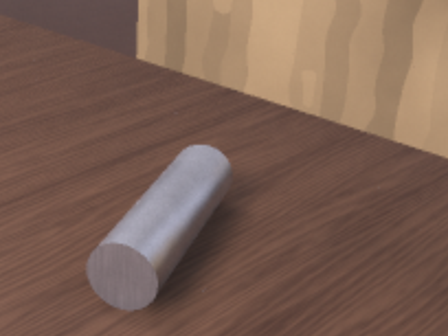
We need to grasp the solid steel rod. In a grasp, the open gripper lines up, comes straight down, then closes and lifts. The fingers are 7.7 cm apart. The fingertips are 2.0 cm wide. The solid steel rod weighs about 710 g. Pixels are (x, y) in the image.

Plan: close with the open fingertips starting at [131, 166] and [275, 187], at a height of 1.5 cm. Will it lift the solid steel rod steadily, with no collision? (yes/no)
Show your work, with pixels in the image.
Way in: clear.
The fingers overlap it by 1.7 cm from their tips.
Width at the pads: 3.3 cm
Once gripped, the pads press on it head-on.
Weight: about 710 g
Center of mass: [167, 218], 5.2 cm horizontally from the middle of where it's gripped
That's more twist than the pads can resist.
Answer: no
